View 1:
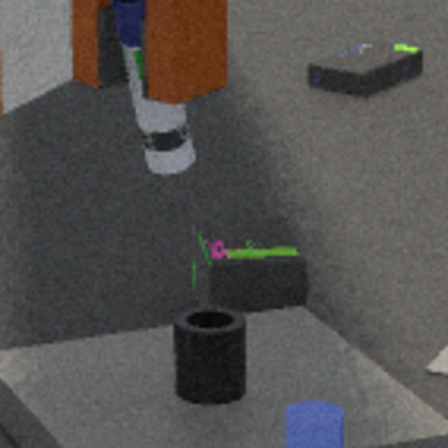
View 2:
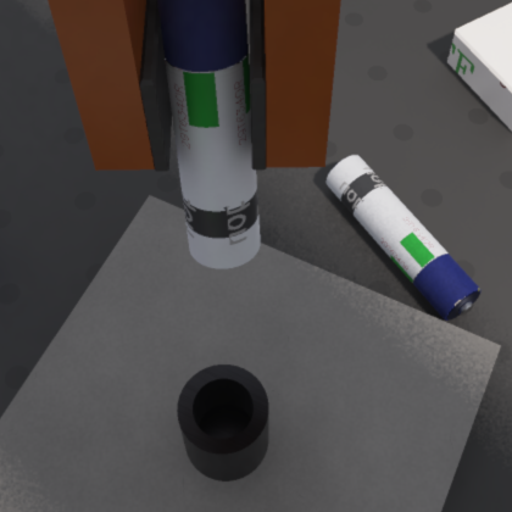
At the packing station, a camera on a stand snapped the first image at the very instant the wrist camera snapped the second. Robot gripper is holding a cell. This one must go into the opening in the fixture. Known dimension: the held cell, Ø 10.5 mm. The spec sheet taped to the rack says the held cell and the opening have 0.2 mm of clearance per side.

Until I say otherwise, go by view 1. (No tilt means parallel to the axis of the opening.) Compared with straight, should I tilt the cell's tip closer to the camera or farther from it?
Closer to the camera.
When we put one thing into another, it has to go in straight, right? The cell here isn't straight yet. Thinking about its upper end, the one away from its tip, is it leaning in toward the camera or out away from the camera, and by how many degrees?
In toward the camera, 15 degrees.
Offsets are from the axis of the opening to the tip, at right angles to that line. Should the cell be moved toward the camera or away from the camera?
away from the camera
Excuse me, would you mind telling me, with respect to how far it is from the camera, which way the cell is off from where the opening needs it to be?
Too near the camera
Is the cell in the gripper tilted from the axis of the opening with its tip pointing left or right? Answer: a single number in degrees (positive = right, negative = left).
10
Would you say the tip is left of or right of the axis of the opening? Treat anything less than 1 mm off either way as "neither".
left
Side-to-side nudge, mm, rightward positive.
8.3 mm
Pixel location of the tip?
[171, 162]
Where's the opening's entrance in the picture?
[210, 319]
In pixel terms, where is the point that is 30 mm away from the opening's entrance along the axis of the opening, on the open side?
[209, 194]
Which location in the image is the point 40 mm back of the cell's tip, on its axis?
[137, 6]
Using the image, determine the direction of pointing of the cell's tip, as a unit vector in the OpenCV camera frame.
[0.22, 0.82, 0.53]
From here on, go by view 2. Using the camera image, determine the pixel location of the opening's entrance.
[223, 407]
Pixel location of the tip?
[224, 245]
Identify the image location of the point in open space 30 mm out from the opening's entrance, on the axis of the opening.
[214, 340]
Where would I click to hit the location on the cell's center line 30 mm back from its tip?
[208, 71]
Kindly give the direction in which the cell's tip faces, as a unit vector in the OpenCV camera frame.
[0.05, 0.79, 0.61]
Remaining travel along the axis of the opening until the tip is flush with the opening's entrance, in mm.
39.8 mm
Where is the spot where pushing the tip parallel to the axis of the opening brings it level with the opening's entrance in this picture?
[233, 351]
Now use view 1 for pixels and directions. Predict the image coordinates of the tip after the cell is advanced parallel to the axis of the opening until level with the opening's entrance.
[173, 330]
